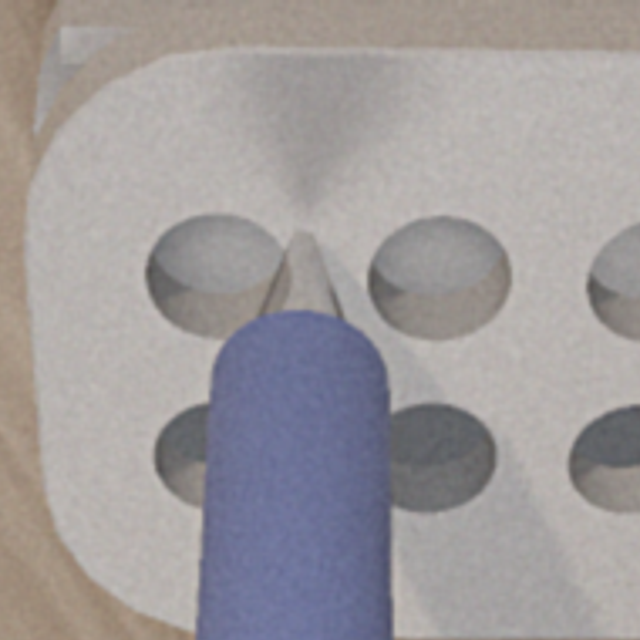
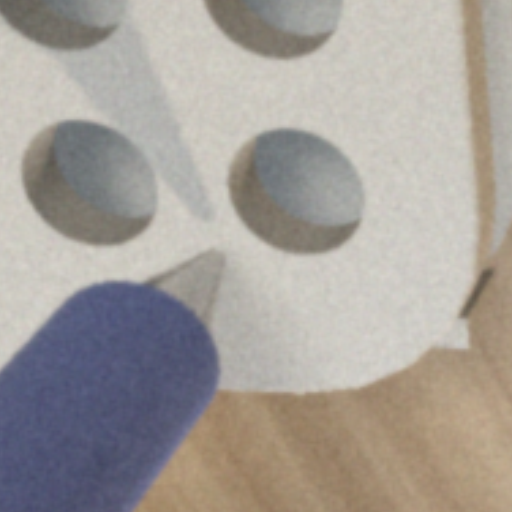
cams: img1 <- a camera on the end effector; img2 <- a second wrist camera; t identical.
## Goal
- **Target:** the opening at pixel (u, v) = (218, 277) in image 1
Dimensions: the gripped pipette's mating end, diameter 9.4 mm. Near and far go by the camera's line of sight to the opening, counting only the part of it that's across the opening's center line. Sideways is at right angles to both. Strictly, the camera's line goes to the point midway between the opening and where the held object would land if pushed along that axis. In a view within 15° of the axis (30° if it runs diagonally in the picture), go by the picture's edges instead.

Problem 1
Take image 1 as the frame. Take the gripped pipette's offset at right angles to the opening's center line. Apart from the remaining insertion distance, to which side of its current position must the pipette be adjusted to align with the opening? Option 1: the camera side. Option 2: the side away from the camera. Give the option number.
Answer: 2

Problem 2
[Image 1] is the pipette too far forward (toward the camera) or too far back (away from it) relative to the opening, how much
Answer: too far forward, 5.1 mm

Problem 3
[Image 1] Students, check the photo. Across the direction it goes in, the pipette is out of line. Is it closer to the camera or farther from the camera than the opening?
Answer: Closer

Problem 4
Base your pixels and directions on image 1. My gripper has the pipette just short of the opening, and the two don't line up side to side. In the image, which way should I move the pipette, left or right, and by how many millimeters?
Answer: Left, 6.5 mm

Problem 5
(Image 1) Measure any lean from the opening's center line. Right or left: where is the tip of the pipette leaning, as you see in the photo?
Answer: right

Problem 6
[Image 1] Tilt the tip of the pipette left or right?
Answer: Left

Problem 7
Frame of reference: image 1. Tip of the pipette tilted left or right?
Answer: Right
